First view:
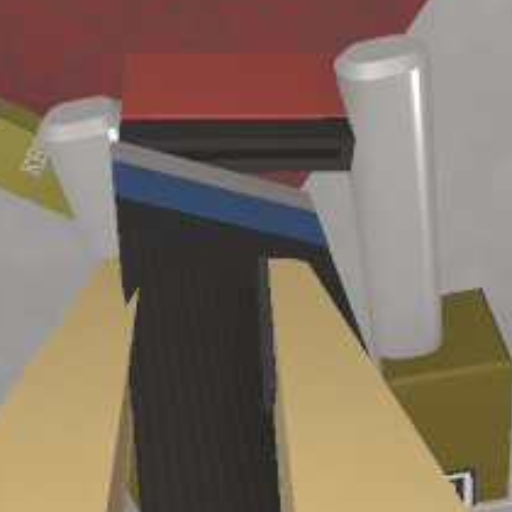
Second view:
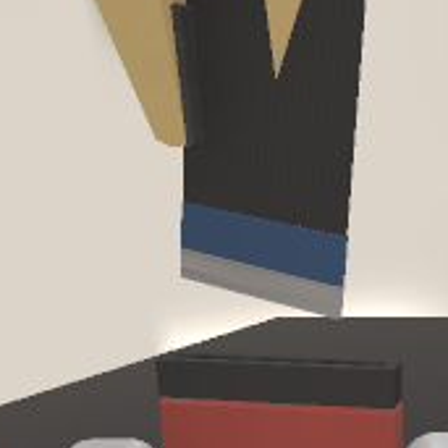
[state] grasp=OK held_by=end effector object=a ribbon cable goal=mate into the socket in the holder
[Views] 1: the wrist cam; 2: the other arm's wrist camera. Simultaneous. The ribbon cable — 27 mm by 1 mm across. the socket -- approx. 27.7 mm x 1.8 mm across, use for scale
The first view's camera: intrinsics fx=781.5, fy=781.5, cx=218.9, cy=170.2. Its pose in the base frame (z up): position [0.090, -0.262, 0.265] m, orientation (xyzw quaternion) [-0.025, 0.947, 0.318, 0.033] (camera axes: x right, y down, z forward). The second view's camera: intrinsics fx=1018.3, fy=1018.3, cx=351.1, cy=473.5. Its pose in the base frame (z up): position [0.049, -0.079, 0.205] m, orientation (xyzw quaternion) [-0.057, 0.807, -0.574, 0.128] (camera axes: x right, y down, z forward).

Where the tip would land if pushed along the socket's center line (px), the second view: (259, 352)
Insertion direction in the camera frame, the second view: [0.02, 0.94, 0.35]
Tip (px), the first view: (214, 170)
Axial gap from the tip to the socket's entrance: 0.73 cm
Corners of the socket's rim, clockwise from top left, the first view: (133, 151), (339, 150), (338, 160), (134, 162)
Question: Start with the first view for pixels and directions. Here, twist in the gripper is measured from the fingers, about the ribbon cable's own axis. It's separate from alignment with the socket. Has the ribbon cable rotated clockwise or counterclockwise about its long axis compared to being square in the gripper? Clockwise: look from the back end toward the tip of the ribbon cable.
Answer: Clockwise
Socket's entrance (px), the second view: (277, 359)
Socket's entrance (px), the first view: (237, 156)
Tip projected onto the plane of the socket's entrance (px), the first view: (211, 136)
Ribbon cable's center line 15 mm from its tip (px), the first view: (234, 254)
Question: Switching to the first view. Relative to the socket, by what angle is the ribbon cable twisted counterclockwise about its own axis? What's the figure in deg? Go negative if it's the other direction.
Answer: -23
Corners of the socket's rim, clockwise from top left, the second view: (174, 356), (179, 353), (384, 362), (381, 365)
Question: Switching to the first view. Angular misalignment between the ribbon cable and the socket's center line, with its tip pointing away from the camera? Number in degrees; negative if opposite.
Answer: -2
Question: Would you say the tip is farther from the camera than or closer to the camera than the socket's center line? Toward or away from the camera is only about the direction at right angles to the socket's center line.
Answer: Closer
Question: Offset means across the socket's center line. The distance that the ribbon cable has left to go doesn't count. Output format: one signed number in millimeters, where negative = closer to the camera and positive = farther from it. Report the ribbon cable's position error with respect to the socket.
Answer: -3.7
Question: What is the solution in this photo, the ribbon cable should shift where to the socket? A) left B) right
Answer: B
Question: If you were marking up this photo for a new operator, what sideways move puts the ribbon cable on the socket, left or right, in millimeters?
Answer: Right, 3.2 mm
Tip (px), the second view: (256, 296)
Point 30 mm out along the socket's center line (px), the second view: (266, 110)
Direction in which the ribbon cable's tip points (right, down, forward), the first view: [-0.16, -0.62, 0.77]
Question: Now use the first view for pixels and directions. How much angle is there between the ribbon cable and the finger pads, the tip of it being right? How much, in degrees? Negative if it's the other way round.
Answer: -9
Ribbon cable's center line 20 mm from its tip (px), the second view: (264, 134)
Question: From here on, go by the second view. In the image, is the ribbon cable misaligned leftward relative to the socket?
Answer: Yes
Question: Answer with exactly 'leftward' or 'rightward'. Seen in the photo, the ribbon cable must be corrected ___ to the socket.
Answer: rightward
